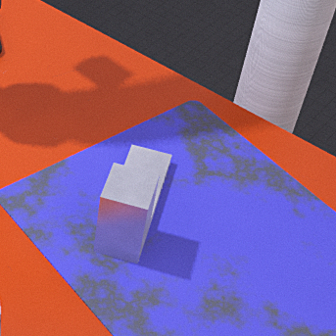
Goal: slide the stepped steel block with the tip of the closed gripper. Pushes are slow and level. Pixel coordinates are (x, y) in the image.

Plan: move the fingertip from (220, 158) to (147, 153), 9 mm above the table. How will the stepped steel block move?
It slides, and turns counterclockwise by about 15° (seen from above).

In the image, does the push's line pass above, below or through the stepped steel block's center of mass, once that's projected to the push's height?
Above it

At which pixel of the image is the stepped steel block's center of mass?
(129, 205)
